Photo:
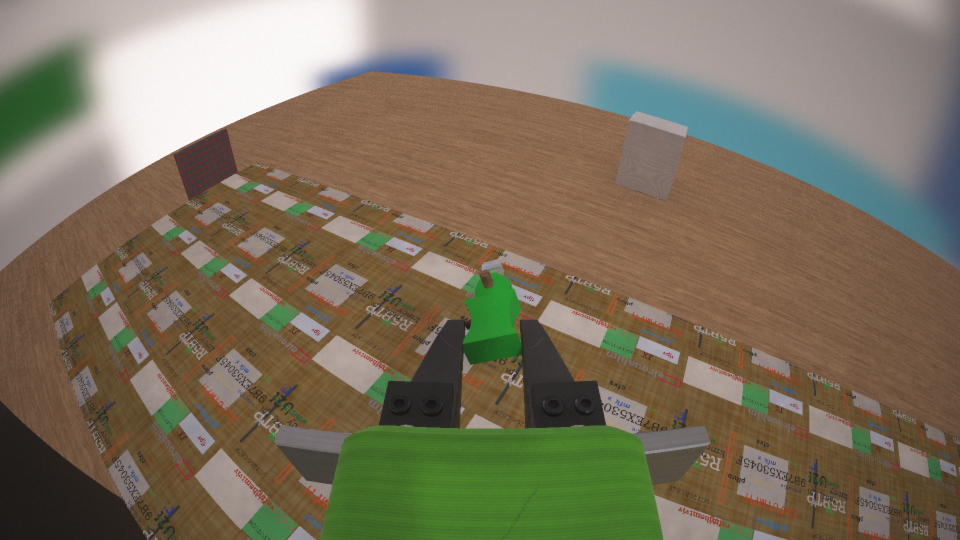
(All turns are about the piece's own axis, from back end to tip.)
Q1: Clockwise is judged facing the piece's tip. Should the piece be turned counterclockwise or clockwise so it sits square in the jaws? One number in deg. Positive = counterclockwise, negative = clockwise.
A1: +17
